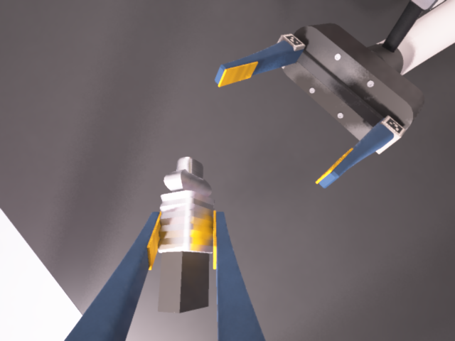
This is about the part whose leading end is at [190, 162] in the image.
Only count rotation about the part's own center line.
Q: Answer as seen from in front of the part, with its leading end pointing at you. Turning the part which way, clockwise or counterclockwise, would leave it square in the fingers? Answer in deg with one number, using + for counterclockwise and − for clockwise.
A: 31
